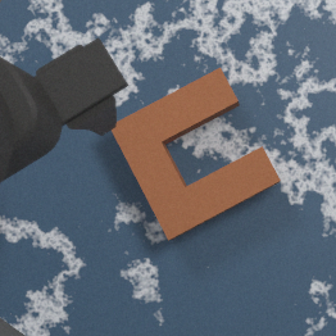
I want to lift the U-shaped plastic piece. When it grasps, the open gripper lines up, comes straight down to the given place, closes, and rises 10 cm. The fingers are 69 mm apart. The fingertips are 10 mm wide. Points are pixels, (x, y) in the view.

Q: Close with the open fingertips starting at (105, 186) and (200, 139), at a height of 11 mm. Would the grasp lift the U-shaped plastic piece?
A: Yes
